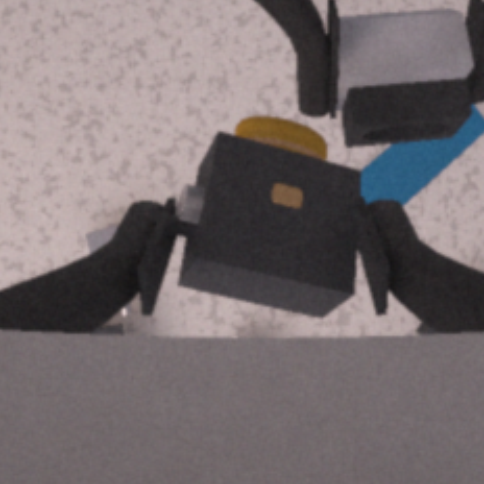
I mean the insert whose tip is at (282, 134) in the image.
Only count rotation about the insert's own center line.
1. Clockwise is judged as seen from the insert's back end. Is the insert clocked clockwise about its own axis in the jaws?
Yes
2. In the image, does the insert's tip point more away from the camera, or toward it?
Away
